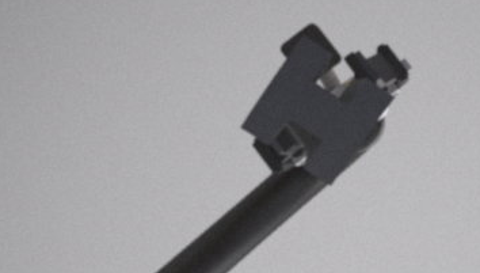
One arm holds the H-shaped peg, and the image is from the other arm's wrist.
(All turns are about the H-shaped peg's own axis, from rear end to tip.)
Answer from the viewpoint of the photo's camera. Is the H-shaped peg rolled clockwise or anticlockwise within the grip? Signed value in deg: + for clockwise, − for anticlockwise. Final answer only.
-18
